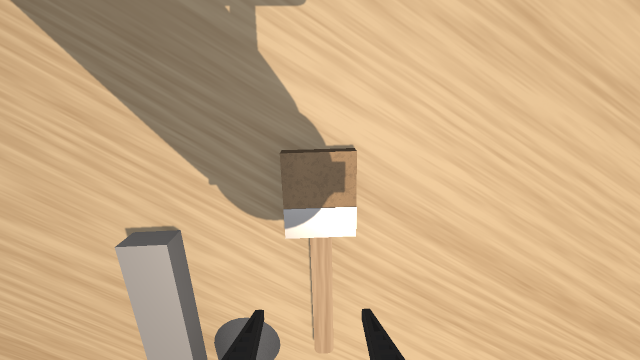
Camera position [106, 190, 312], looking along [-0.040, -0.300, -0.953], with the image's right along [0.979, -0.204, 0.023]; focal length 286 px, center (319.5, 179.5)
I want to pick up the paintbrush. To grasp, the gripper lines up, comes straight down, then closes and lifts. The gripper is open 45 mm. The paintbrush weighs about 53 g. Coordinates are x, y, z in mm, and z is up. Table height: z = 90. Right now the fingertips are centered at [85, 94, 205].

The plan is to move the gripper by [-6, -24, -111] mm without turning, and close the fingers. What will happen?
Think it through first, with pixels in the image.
Open fingertips: [285, 240] and [338, 240]
Their height above the table: 4 mm
Way in: clear.
The fingers overlap it by 8 mm from their tips.
Width at the pads: 17 mm
Once gripped, the pads press on it head-on.
Weight: about 53 g
Center of mass: [320, 235], 6 mm horizontally from the middle of where it's gripped
The pads can hold that.
Answer: It's held firmly, and lifts cleanly.

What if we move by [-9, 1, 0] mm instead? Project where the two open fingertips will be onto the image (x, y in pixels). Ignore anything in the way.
[244, 316] and [341, 315]

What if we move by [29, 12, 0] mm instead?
[319, 280] and [420, 279]
